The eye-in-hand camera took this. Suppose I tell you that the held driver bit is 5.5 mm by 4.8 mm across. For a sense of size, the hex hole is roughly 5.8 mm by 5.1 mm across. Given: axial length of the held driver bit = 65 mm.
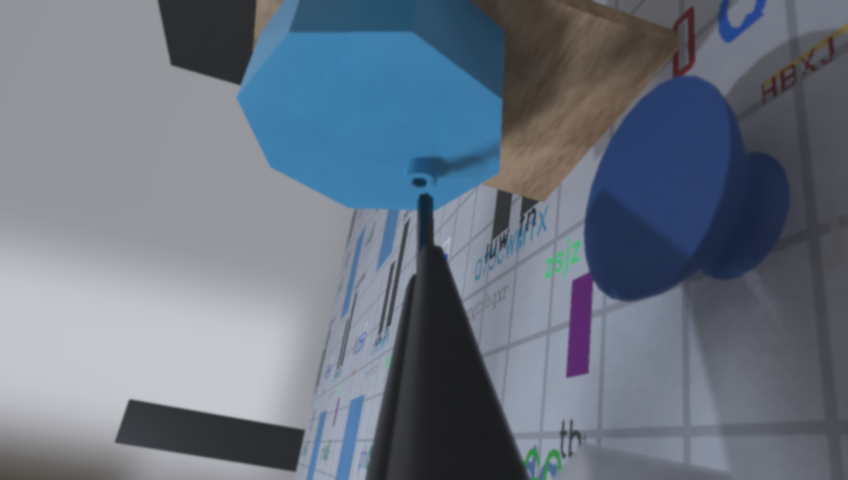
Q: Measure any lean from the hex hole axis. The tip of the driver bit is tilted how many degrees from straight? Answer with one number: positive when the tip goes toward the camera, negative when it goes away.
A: -21°
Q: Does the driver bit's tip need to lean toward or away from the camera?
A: It needs to lean toward the camera.
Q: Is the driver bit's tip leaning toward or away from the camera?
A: It's leaning away from the camera.
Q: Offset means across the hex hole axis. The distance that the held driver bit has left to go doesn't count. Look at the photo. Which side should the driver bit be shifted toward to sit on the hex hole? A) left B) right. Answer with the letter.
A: A
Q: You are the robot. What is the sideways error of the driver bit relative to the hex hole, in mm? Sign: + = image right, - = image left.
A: +2.4 mm
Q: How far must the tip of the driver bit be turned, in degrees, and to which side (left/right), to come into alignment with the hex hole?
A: 4 degrees, right
